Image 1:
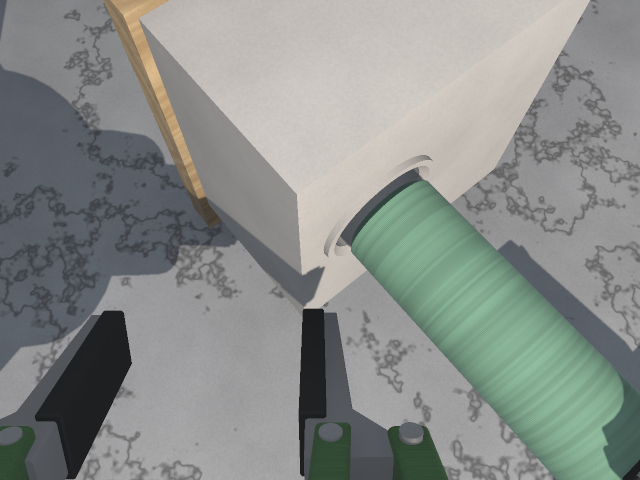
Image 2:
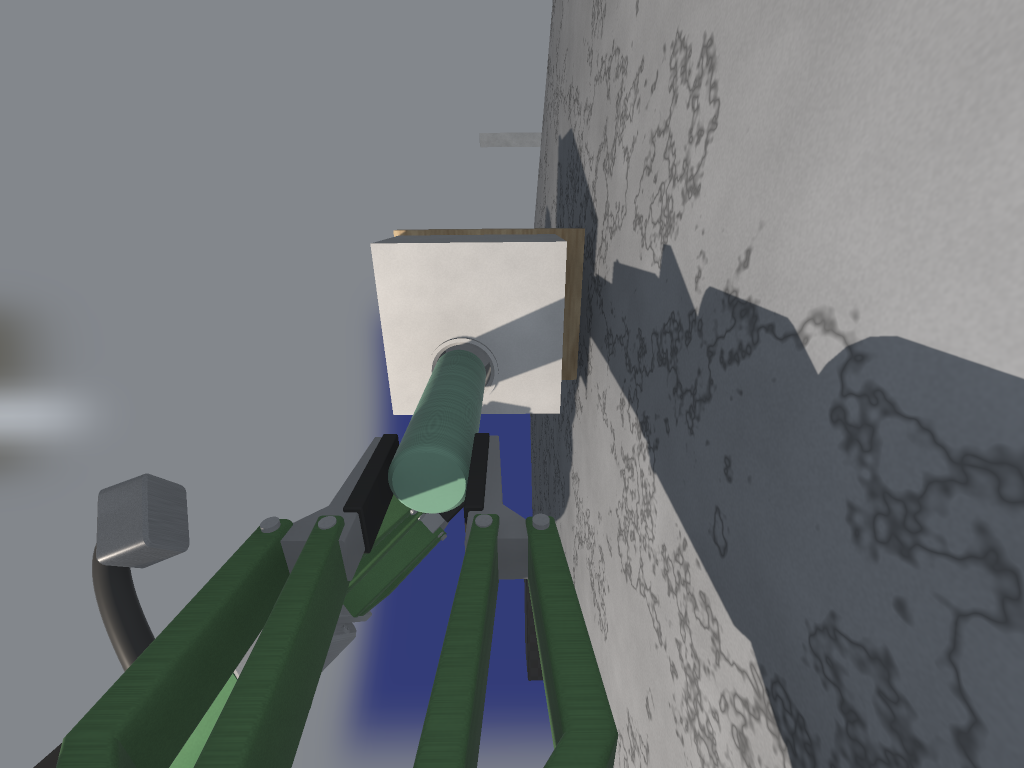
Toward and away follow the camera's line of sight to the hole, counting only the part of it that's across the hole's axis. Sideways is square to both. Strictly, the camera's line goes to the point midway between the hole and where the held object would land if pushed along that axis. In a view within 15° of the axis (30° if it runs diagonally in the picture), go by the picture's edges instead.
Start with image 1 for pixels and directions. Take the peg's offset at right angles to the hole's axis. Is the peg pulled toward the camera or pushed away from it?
pulled
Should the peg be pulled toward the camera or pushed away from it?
pushed
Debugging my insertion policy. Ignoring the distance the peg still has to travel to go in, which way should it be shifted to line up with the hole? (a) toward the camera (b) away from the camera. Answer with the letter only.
b
